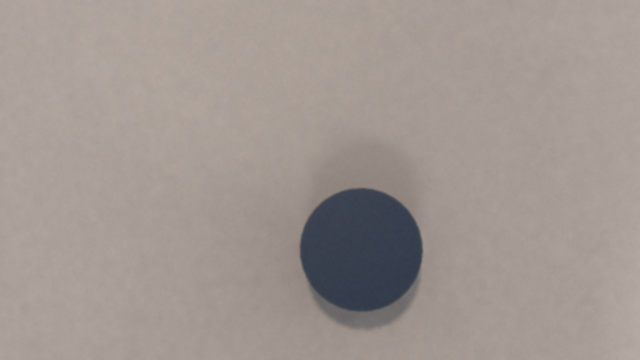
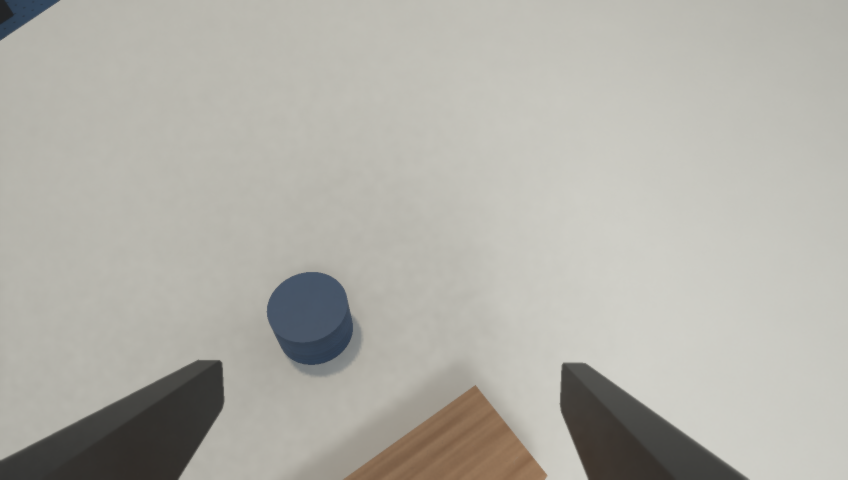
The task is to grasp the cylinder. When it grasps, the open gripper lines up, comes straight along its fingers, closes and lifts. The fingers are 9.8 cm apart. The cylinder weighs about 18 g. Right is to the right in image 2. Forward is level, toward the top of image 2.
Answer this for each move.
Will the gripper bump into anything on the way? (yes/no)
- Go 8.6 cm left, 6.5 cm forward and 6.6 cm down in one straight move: yes
